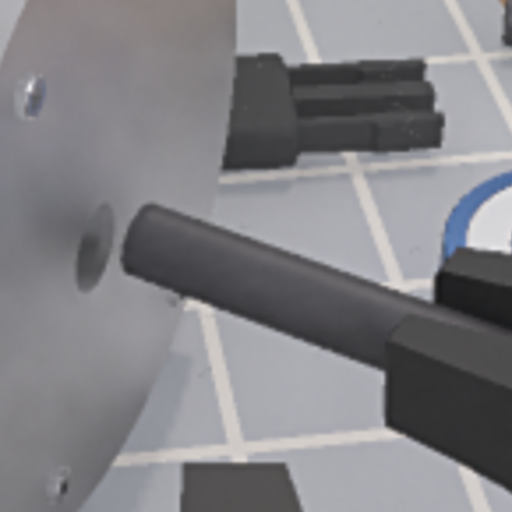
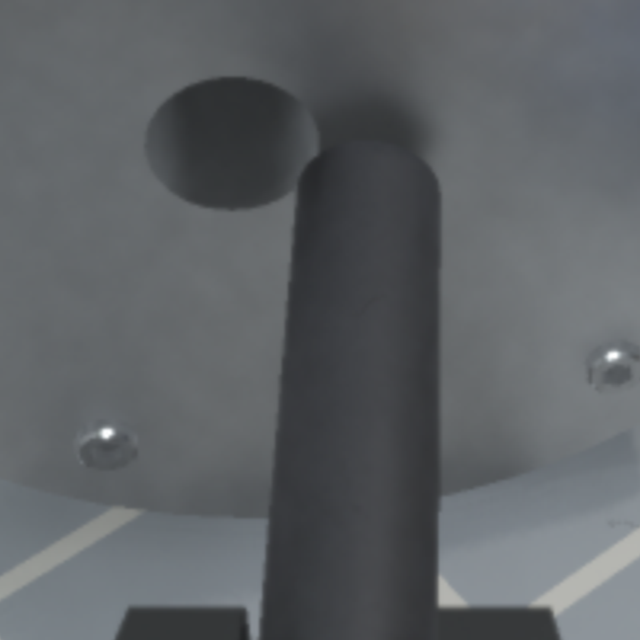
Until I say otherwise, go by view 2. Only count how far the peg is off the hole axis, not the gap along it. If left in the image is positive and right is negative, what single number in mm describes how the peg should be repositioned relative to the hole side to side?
+8.4 mm
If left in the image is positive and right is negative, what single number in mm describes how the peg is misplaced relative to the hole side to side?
-8.4 mm
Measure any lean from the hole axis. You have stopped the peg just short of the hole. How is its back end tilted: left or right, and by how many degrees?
Left, 7°
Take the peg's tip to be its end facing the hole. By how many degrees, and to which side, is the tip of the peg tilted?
7° to the right
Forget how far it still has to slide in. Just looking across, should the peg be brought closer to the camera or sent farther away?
closer
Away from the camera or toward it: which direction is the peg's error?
Away from the camera.
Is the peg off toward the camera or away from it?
away
